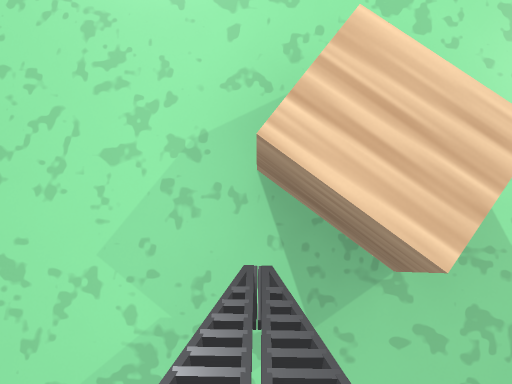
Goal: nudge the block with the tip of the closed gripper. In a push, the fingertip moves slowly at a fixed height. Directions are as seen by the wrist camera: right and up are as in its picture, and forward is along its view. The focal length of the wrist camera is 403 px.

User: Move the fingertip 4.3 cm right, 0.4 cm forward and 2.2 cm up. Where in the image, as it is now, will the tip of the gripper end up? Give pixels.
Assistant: (401, 194)

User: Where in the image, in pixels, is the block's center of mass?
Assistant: (378, 151)

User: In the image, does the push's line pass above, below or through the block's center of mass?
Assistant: Below it

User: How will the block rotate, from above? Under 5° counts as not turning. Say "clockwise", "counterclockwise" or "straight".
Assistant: counterclockwise
